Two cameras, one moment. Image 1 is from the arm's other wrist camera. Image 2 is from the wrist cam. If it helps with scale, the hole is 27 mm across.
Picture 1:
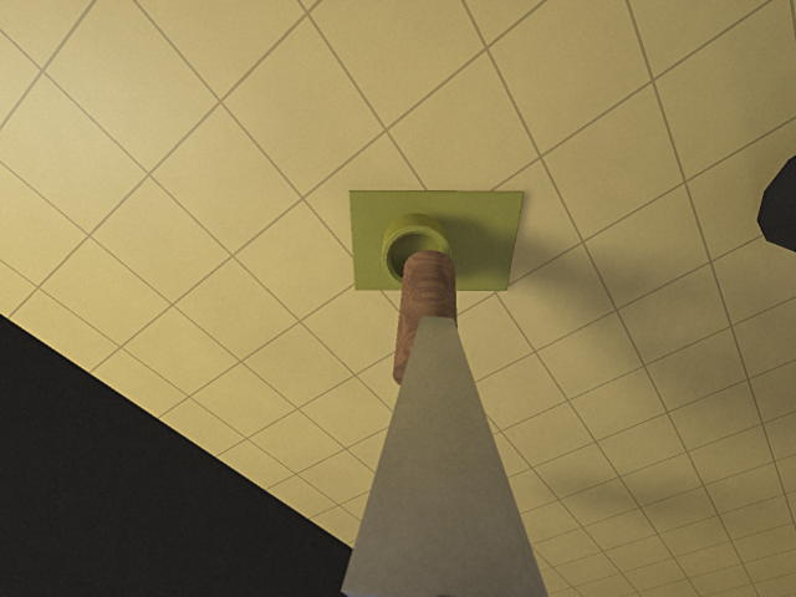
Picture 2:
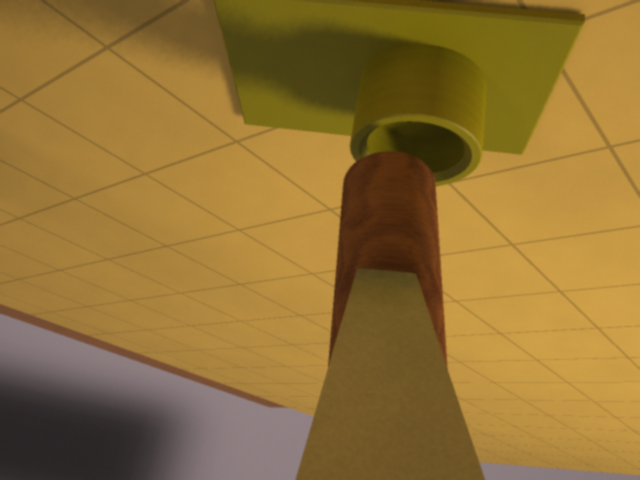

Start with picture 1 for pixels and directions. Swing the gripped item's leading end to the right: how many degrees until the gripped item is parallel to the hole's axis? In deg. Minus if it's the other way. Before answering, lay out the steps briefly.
Leading end at (429, 269)
20 mm back along its center line: (428, 300)
If it were straight, that would be at (433, 288)
The difference has a component of 6.3 px to the left
At about 2.27 px/mm, that's 6.3 / 2.27 = 2.8 mm
Its back end leans asin(2.8 / 20) = 8° that way, so its leading end points to the right
=> -8
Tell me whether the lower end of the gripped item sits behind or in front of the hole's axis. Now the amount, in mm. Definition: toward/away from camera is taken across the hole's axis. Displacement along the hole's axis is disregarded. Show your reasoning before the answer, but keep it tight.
Picture 1: leading end at (429, 269), hole at (416, 260)
Picture 2: leading end at (388, 187), hole at (414, 154)
Let g be the gap along the axis, d the offset away from picture 1's camera, and s the offset to the right in picture 1
s ≈ 5.6 mm
In picture 1 it looks 5.5 mm out along the axis: 0.39 g + 0.92 d - 0.04 s = 5.5
In picture 2 it looks 9.2 mm out along the axis: 0.84 g - 0.53 d + 0.08 s = 9.2
Solving: g = 11.3 mm, d = 1.4 mm
=> behind, 1.4 mm
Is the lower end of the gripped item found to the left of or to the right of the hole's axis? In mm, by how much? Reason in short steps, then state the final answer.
Leading end at (429, 269), hole at (416, 260)
Gap along the axis ≈ 11.3 mm
Pushed straight in, it lands at (427, 260)
Its miss has a component of 11.0 px to the right
Scale that way ≈ 1.95 px/mm
Offset = 11.0 / 1.95 = 5.6 mm
=> right, 5.6 mm
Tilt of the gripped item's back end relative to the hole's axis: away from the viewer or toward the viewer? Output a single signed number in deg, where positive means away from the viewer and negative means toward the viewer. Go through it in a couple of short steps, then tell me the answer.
Leading end at (429, 269)
20 mm back along its center line: (428, 300)
If it were straight, that would be at (433, 288)
The difference has a component of 11.5 px away from the viewer
At about 1.98 px/mm, that's 11.5 / 1.98 = 5.8 mm
Its back end leans asin(5.8 / 20) = 17° that way, so its leading end points toward the viewer
=> 17
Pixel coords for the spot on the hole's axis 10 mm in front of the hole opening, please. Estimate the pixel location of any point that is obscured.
(417, 268)
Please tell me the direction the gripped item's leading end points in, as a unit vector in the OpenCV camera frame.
[0.09, -0.73, 0.68]
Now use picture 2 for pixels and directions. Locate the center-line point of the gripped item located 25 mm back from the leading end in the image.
(388, 256)
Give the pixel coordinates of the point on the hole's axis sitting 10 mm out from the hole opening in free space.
(410, 185)
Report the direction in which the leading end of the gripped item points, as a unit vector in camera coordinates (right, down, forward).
[0.09, -0.73, 0.68]
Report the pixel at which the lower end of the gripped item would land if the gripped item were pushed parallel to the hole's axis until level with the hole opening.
(393, 151)
